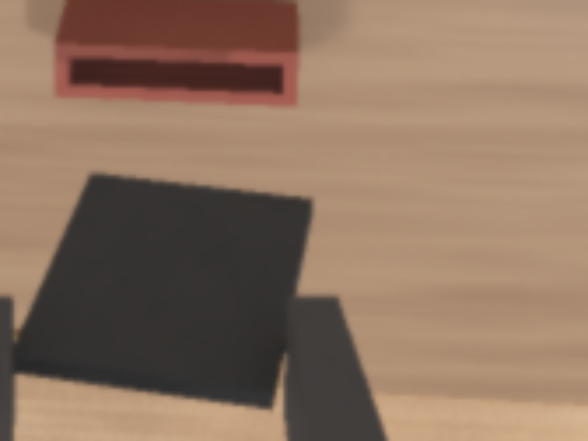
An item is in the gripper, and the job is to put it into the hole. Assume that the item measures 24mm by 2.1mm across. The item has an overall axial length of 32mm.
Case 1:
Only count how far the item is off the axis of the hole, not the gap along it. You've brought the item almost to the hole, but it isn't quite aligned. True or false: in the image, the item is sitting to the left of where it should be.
False

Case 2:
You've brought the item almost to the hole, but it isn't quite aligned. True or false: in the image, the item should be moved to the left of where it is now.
True

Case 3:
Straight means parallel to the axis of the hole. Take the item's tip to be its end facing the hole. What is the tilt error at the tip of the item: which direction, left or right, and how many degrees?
Right, 7°

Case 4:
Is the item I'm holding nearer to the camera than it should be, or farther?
It's farther than it should be.
